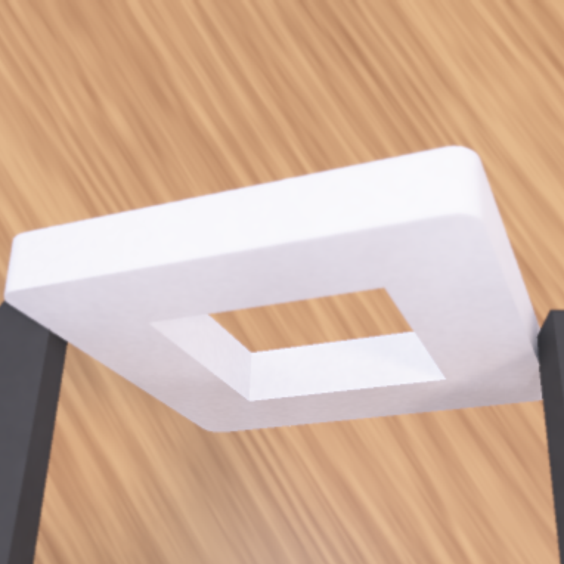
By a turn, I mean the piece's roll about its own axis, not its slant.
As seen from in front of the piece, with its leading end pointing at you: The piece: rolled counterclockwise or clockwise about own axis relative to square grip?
clockwise
